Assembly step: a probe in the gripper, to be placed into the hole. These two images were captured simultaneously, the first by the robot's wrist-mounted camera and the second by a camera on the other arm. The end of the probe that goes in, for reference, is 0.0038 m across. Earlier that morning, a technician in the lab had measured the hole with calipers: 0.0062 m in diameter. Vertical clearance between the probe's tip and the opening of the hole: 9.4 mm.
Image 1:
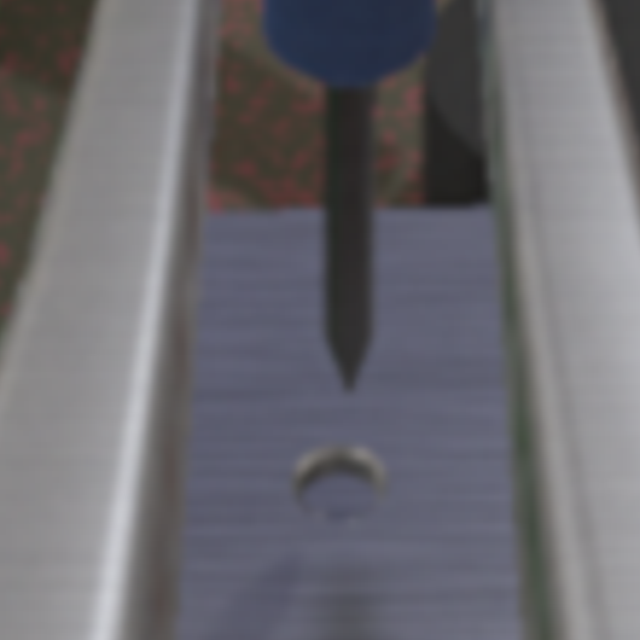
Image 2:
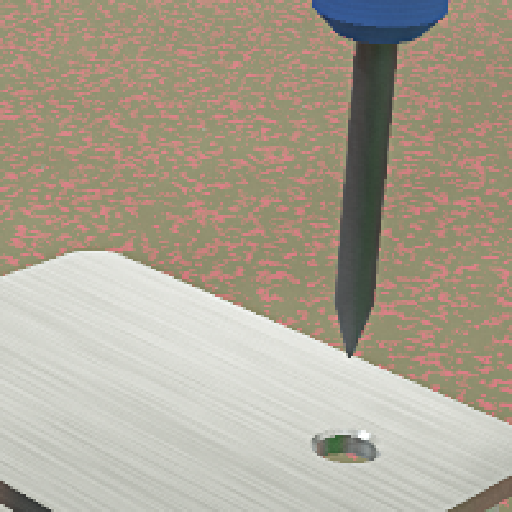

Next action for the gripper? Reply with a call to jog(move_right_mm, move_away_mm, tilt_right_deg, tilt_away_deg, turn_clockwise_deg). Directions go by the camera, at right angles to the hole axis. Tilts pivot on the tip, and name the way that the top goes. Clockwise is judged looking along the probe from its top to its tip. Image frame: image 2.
jog(0.5, -0.4, 0, 0, 0)
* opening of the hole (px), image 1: (340, 482)
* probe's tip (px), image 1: (349, 389)
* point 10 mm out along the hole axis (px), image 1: (339, 384)
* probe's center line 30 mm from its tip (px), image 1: (349, 63)
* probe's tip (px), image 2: (349, 356)
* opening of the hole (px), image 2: (347, 445)
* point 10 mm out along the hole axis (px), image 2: (355, 353)
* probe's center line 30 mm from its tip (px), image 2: (376, 43)
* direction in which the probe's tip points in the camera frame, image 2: [-0.02, 0.85, 0.53]
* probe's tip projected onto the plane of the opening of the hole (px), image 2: (341, 443)
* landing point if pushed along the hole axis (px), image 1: (349, 481)
